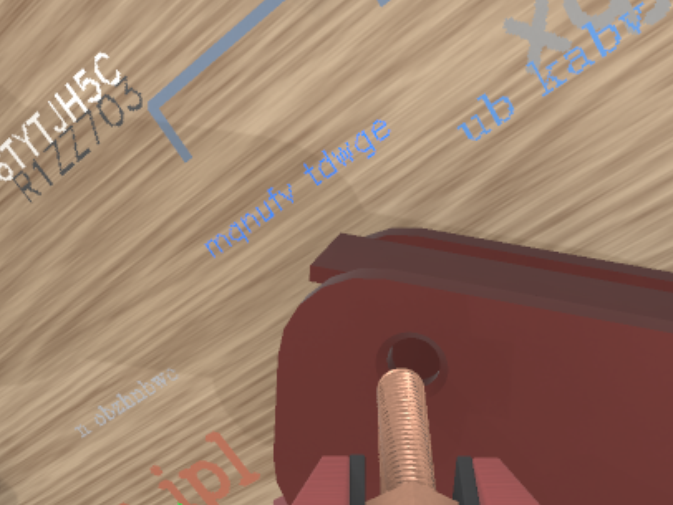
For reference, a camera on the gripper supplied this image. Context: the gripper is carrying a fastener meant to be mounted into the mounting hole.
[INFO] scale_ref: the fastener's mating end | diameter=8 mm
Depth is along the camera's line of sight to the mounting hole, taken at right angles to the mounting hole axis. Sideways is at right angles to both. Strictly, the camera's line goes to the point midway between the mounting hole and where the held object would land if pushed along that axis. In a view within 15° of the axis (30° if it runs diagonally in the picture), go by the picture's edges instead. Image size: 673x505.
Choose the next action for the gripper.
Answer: Swing the fastener's tail end 16° to the left, pivoting on its tip. Then push it straight in.
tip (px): [400, 387]
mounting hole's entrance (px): [411, 367]
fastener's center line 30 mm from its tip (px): [408, 498]
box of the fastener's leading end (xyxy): [377, 367, 423, 406]
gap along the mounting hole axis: 9 mm
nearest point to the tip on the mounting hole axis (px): [400, 389]
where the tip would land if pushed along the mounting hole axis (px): [411, 365]
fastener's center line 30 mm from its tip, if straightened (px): [353, 480]
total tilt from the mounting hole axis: 16°
